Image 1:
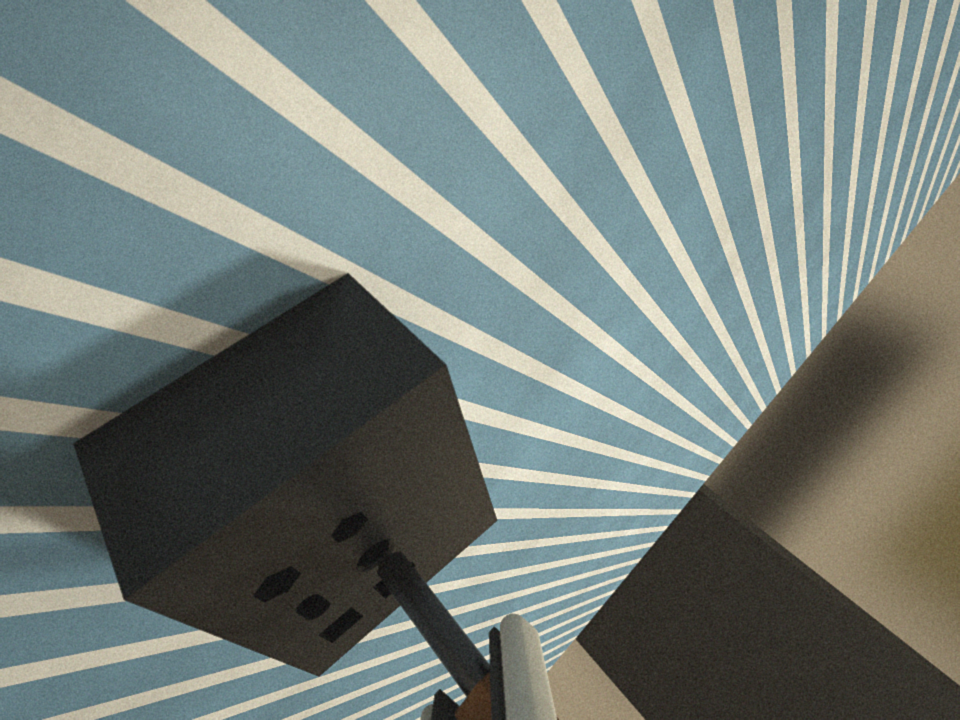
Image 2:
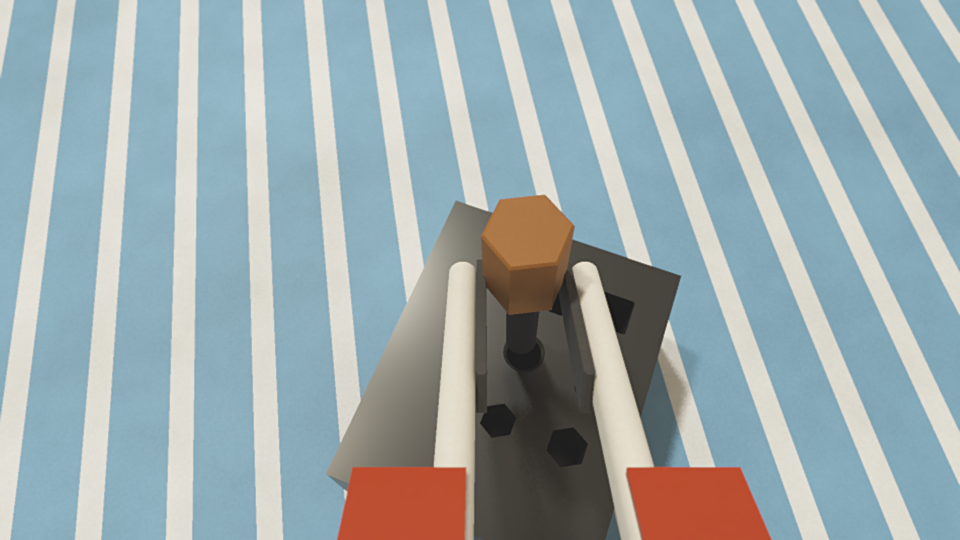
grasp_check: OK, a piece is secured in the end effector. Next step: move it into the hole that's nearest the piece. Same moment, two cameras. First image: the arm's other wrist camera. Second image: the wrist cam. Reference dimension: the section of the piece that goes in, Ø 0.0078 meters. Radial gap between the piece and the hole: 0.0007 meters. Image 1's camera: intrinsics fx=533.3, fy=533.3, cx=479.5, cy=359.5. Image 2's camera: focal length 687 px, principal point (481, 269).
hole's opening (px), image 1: (375, 555)
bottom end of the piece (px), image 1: (388, 561)
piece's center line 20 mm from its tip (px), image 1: (436, 624)
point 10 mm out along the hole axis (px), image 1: (397, 586)
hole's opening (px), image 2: (524, 352)
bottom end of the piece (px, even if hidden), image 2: (520, 341)
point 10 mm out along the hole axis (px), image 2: (526, 339)
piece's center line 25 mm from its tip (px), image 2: (523, 302)
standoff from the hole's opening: 3 mm
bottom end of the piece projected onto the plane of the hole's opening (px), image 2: (520, 344)
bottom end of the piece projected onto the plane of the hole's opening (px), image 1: (383, 553)
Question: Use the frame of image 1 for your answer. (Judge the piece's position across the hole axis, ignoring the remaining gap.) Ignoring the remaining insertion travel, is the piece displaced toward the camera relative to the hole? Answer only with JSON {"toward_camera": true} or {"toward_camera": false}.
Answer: {"toward_camera": false}
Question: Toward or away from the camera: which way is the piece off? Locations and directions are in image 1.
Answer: Away from the camera
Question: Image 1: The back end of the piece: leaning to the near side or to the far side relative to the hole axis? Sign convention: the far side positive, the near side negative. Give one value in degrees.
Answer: -1
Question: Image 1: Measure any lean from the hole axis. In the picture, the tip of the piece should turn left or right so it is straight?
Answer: right
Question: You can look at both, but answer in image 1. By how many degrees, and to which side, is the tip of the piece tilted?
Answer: 2° to the left
